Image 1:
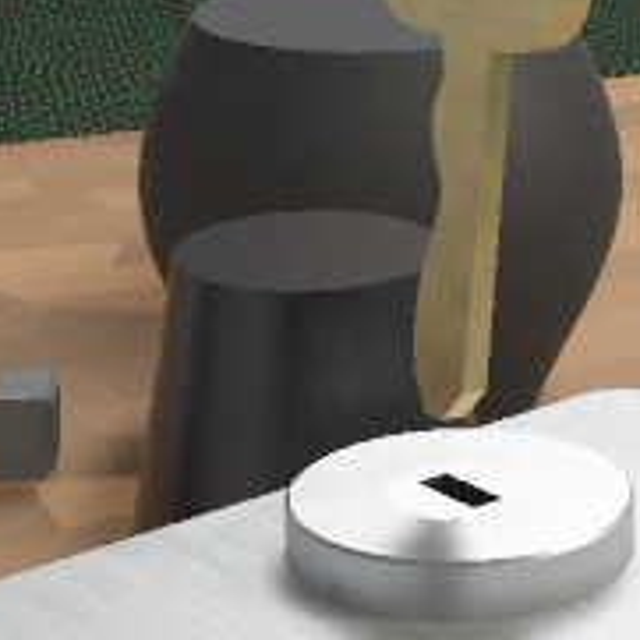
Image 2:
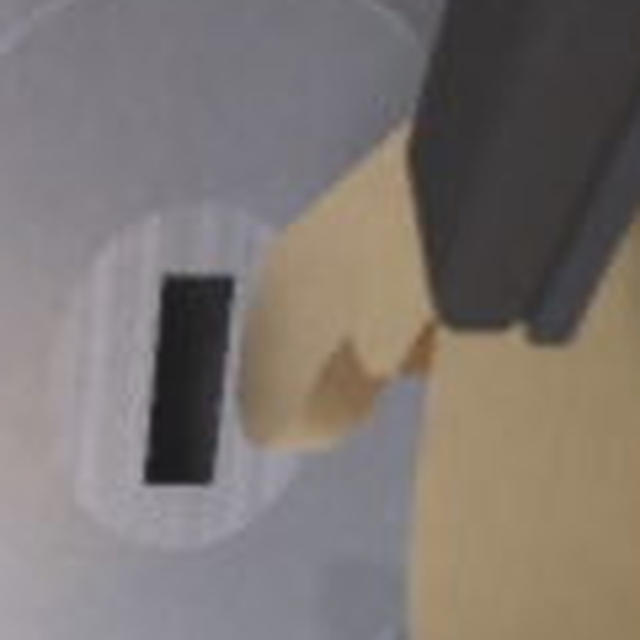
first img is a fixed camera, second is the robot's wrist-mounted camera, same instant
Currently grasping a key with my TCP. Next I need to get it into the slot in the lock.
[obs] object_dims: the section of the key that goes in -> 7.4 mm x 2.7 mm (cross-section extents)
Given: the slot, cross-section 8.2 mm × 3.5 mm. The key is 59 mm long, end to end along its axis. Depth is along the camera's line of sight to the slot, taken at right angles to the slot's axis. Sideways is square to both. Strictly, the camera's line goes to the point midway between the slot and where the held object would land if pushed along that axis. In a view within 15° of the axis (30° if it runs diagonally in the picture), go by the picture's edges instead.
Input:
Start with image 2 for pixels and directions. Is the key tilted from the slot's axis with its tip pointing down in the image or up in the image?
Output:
down
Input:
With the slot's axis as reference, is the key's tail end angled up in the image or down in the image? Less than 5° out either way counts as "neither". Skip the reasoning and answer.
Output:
neither
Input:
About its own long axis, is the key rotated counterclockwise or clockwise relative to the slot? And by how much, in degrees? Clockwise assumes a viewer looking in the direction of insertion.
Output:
0°
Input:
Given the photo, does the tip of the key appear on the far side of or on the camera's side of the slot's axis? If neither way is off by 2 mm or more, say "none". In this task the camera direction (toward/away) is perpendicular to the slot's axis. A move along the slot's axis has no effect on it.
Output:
none
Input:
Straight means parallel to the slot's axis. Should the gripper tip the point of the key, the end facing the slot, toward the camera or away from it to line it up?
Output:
Toward the camera
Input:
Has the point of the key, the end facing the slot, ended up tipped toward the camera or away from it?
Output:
Away from it
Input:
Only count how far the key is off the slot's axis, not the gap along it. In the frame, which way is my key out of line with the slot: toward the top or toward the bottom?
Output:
bottom
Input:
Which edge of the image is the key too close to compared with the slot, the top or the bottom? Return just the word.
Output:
bottom
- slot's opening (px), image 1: (459, 491)
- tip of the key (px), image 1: (445, 414)
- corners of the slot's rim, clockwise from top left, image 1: (415, 483), (445, 473), (504, 499), (473, 509)
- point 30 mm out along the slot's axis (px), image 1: (456, 163)
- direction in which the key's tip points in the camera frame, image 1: [-0.08, 0.99, 0.06]
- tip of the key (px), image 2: (269, 366)
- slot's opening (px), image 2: (188, 382)
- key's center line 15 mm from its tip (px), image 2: (356, 311)
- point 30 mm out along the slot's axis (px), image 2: (443, 275)
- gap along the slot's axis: 7 mm
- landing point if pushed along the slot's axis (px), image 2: (218, 386)
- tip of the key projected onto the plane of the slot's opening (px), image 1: (445, 494)
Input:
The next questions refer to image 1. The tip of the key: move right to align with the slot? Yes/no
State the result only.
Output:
yes
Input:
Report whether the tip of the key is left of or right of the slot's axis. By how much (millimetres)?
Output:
1 mm left
